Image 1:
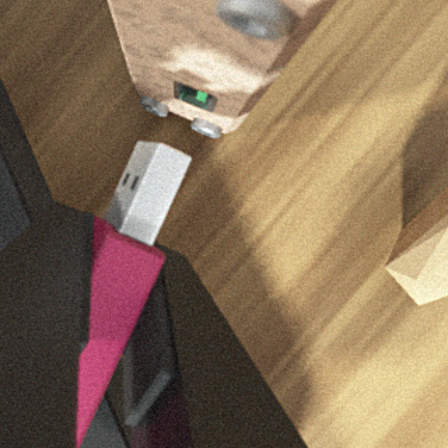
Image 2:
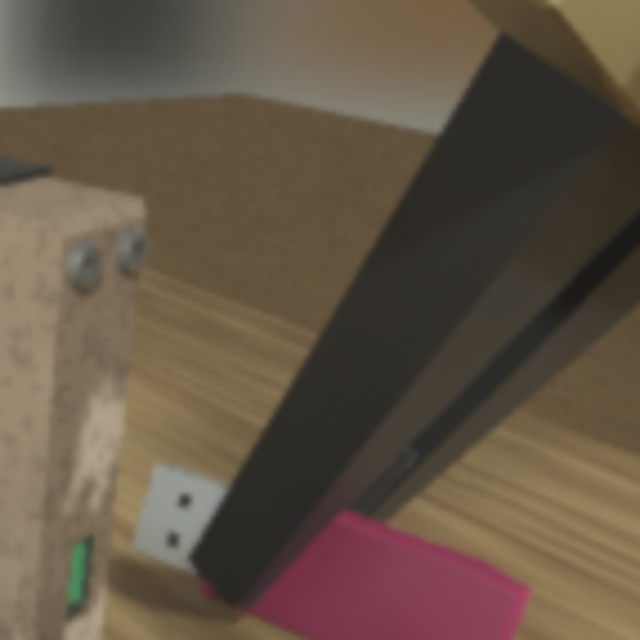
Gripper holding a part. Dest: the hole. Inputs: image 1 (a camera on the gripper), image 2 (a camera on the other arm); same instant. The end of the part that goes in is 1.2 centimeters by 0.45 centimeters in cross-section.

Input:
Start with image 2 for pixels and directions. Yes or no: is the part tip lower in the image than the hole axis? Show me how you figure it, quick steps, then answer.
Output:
Tip at (150, 506), hole at (80, 576)
Gap along the axis ≈ 10.2 mm
Pushed straight in, it lands at (87, 482)
Its miss has a component of 89.9 px toward the top of the picture
Scale that way ≈ 7.13 px/mm
Offset = 89.9 / 7.13 = 12.6 mm
=> no
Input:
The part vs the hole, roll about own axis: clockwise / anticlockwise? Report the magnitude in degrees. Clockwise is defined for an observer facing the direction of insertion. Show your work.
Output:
Across its tip, its midline runs from (138, 548) to (163, 463)
Matched to the hole, that would run from (145, 545) to (156, 464)
So it's rolled about 18° clockwise
=> clockwise, 18°
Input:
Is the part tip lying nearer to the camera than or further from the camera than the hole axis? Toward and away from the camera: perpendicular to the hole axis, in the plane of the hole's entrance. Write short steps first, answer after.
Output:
Image 2: tip at (150, 506), hole at (80, 576)
Image 1: tip at (163, 147), hole at (194, 97)
Let g be the gap along the axis, d the offset away from image 2's camera, and s the offset downward in image 2
s ≈ -12.6 mm
In image 2 it looks 4.9 mm out along the axis: 0.88 g + 0.48 d + 0.02 s = 4.9
In image 1 it looks -1.1 mm across the axis (right is positive): 0.88 d - 0.48 s = -1.1
Solving: g = 10.3 mm, d = -8.1 mm
=> nearer
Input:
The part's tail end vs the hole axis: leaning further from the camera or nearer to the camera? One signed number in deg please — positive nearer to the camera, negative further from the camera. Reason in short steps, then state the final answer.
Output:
If it were straight, the part would be seen about 63° from end-on
It's seen about 62° from end-on
Its tail end leans 63 - 62 = 1° nearer to the camera, so its tip points further from the camera
=> 1
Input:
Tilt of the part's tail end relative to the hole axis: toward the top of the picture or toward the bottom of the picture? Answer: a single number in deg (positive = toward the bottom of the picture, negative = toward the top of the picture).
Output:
1
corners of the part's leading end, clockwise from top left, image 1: (137, 139), (160, 141), (193, 157), (166, 153)
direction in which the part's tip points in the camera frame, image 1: [0.41, -0.91, -0.03]
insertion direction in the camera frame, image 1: [0.39, -0.92, -0.01]
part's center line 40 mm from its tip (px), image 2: (441, 618)
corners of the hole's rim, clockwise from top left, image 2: (73, 543), (95, 531), (87, 608), (66, 621)
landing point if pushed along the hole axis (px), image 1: (194, 74)
